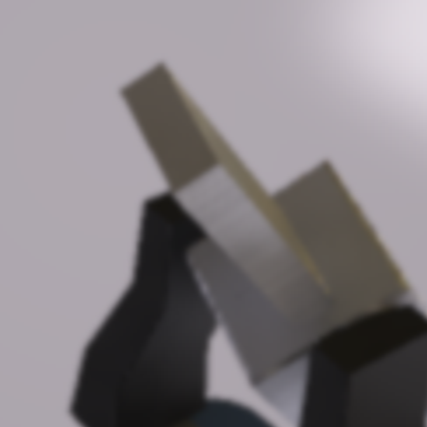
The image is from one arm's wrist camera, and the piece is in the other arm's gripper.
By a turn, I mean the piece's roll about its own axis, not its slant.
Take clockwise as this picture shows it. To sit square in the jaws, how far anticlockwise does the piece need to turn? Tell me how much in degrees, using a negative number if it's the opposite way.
18
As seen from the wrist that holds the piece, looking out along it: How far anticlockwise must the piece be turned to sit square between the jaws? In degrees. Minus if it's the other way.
-18
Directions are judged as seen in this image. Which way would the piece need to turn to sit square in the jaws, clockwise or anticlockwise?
Anticlockwise
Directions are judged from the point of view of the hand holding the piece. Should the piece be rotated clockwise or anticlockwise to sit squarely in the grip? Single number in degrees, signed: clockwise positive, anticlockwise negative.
18
